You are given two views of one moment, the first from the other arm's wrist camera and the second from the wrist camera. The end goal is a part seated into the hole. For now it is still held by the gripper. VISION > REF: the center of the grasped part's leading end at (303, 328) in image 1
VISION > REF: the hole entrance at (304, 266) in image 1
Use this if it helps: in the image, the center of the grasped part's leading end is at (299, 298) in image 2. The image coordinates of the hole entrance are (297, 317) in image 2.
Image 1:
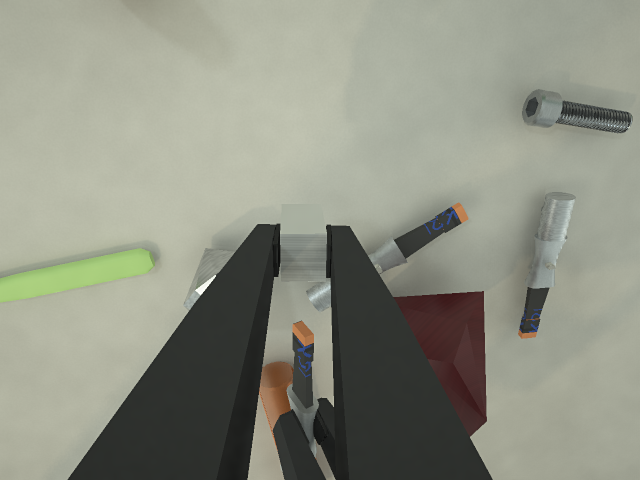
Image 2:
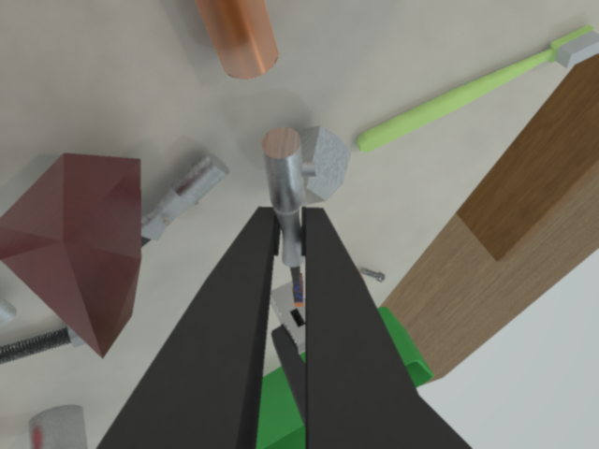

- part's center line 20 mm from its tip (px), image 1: (302, 369)
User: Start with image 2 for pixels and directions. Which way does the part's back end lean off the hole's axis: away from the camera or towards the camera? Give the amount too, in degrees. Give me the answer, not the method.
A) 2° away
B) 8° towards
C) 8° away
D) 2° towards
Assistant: C
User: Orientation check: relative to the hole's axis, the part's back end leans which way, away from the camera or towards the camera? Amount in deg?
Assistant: 8° away
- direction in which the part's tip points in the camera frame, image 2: [0.06, 0.64, 0.76]
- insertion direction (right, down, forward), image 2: [-0.01, 0.53, 0.85]
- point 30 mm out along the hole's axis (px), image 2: (298, 292)
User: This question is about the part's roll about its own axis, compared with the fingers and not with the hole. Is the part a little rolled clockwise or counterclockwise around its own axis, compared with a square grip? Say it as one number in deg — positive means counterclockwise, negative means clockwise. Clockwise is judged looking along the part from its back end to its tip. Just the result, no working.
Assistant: 0
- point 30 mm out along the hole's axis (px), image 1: (304, 342)
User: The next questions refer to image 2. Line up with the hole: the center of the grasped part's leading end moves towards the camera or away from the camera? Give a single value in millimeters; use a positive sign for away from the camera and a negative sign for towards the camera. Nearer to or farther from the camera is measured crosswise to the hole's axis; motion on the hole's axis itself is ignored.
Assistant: 0.1
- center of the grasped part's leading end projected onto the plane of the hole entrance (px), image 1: (303, 266)
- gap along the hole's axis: 24.0 mm
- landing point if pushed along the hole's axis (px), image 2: (298, 317)
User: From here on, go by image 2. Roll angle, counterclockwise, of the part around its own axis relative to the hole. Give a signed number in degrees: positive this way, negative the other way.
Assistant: -29
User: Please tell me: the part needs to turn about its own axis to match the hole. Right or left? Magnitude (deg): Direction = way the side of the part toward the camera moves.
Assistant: 29° right
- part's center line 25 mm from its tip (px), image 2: (295, 264)
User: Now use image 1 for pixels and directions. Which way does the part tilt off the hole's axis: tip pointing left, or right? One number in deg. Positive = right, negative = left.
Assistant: 0
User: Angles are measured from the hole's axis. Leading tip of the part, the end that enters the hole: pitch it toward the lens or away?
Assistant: Away
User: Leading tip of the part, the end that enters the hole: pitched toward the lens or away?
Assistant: Toward the lens
